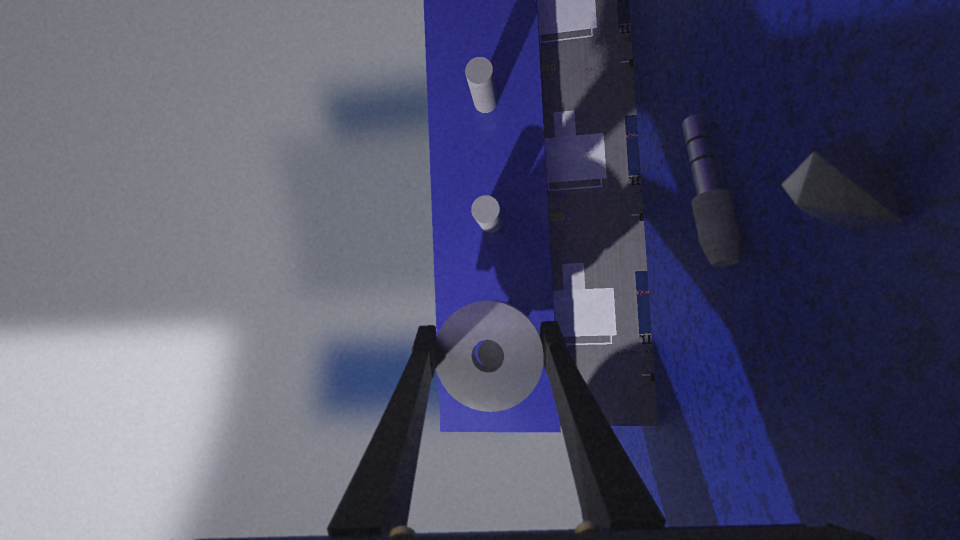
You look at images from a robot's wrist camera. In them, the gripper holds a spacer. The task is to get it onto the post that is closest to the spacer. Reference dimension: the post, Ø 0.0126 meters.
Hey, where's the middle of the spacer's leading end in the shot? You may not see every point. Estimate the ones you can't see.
(490, 351)

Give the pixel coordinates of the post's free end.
(492, 354)

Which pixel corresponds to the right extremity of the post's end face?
(506, 354)

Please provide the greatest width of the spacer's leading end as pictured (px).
105

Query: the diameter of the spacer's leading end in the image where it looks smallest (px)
102

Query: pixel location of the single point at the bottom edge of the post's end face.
(492, 368)

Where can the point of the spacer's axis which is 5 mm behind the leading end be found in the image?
(488, 354)

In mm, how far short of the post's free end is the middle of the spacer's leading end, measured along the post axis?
Can't tell exactly when looking along the axis: about 0 to 7 mm. A look from the side would help.

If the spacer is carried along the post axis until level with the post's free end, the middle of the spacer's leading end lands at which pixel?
(490, 350)

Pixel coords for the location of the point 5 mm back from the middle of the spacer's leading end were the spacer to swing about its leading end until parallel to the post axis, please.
(488, 353)

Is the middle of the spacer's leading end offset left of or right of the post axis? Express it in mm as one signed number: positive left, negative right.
0.6

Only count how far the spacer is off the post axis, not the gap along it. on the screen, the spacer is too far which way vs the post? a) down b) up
b

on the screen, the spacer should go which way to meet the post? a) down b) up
a

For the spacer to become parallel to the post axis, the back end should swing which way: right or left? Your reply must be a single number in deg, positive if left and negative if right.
-1
